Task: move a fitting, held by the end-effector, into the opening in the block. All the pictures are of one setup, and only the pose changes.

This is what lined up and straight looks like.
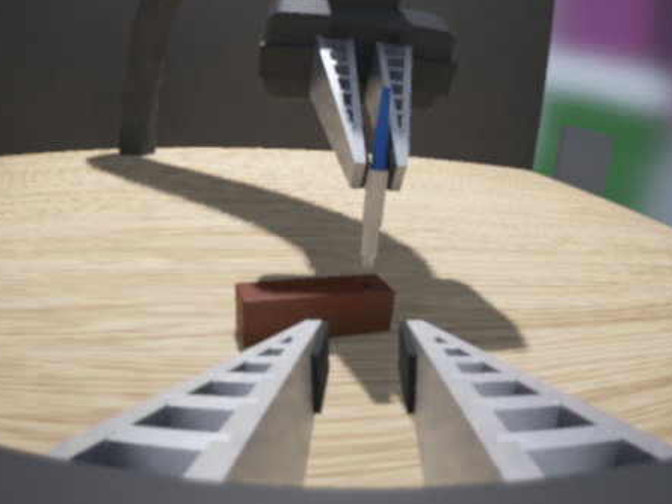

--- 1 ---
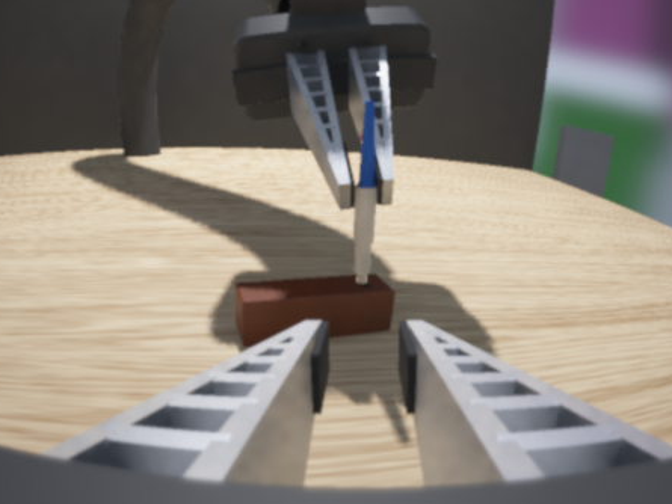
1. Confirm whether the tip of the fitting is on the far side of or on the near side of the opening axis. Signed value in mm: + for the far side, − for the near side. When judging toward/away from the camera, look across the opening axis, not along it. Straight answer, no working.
-4.5
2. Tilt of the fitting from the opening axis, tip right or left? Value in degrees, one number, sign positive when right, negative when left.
+3
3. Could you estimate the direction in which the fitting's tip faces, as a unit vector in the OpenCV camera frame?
[-0.04, 0.90, 0.43]

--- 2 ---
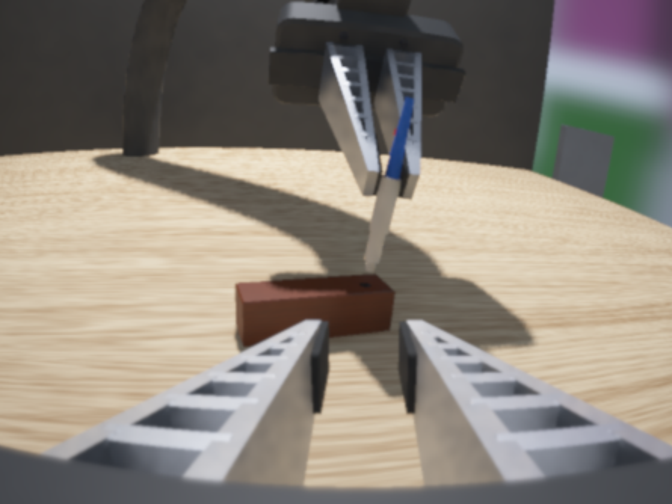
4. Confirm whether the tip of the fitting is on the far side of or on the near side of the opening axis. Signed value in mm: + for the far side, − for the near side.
+0.6
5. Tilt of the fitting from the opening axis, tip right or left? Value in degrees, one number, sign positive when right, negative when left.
-7
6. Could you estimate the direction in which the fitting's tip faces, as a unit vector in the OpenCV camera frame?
[-0.22, 0.91, 0.35]

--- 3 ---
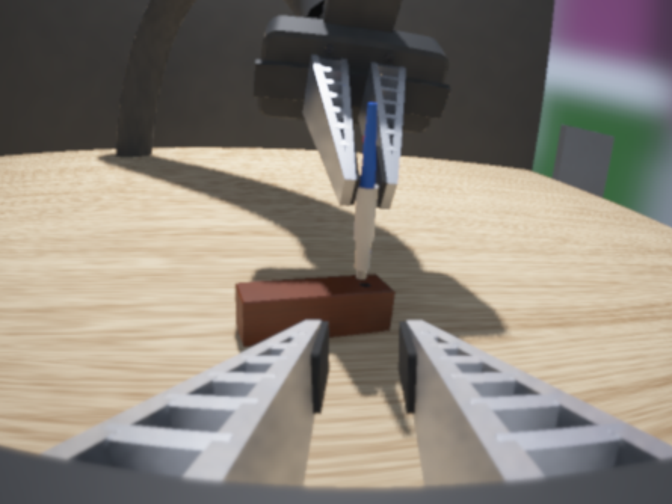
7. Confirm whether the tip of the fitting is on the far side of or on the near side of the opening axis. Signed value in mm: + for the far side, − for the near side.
+2.2
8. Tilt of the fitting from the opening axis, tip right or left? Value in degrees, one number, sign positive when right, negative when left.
+2
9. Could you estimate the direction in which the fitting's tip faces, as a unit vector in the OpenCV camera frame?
[-0.06, 0.88, 0.48]
